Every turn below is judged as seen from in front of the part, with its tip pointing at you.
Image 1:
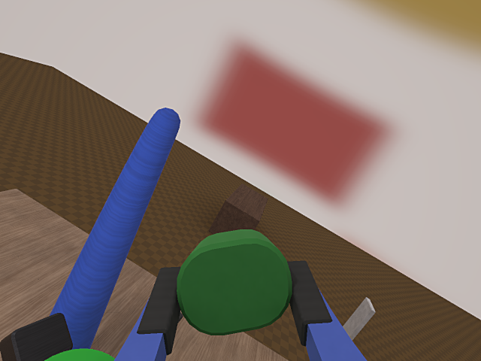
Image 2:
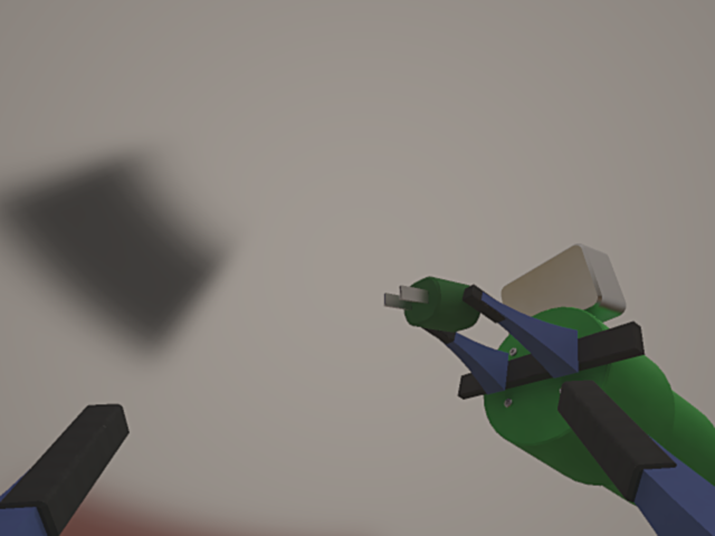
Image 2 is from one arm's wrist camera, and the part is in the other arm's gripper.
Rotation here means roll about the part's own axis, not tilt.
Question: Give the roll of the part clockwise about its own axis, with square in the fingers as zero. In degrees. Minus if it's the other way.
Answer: +7
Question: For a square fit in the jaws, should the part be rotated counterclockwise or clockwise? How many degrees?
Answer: Counterclockwise, 7 degrees
